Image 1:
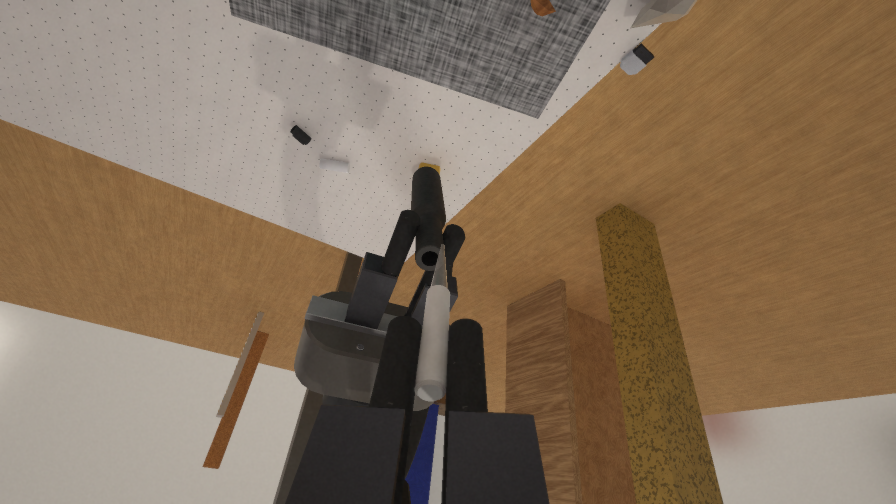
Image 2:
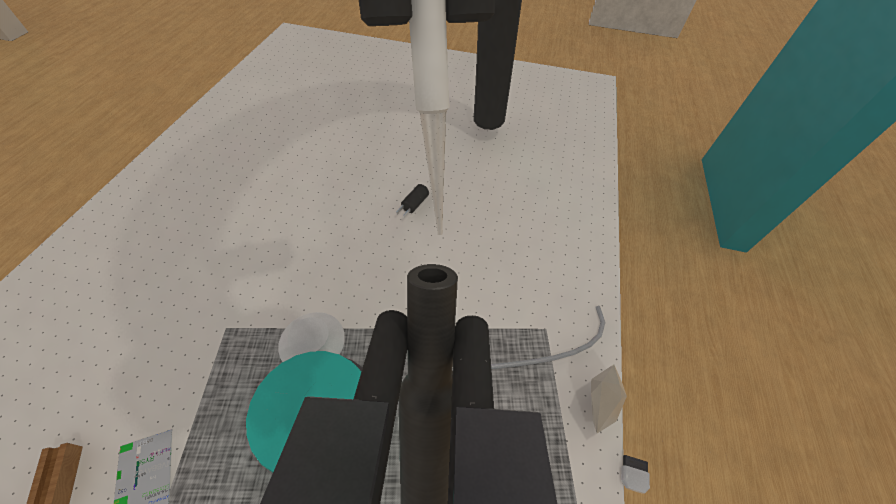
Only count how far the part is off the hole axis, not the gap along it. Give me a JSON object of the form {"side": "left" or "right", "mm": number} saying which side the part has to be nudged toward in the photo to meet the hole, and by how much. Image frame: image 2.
{"side": "left", "mm": 2.0}
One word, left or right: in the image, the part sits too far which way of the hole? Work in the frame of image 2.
right
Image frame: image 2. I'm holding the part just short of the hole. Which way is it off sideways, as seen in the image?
Right.
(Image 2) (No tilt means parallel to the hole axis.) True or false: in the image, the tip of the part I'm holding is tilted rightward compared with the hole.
True
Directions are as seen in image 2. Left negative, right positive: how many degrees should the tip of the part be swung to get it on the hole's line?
-5°
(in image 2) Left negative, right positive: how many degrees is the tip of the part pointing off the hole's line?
5°
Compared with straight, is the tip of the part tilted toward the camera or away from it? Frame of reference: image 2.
The tip is tilted 3° away from the camera.
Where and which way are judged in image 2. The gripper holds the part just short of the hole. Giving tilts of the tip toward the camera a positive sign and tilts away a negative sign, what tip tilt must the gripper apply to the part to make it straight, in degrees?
+3°
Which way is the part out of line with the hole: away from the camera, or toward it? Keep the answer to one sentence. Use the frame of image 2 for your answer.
It is out of line away from the camera.
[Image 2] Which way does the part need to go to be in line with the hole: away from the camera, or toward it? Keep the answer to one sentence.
It needs to go toward the camera.
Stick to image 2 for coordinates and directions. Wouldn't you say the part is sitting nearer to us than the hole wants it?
No
